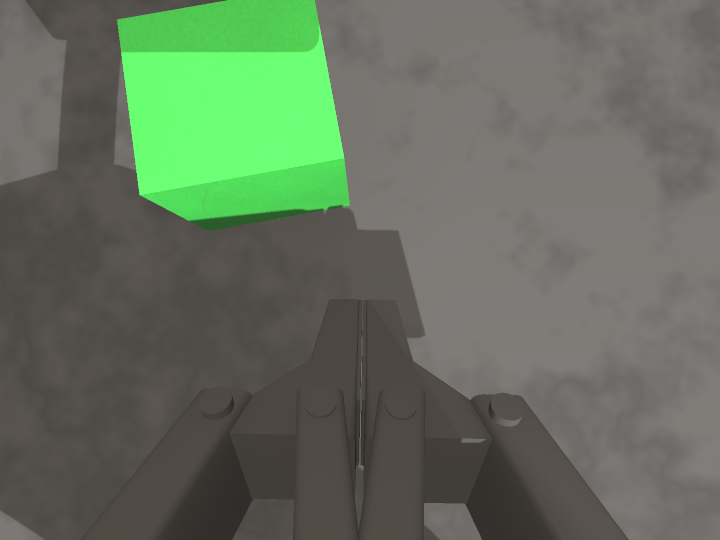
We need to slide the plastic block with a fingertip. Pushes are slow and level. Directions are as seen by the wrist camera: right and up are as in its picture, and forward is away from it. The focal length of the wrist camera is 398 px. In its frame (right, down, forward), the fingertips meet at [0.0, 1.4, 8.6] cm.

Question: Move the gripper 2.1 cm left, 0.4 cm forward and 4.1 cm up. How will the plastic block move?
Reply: It slides along with almost no turn.

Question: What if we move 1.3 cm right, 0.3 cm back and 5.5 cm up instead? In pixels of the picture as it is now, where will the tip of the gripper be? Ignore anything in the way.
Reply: [425, 72]
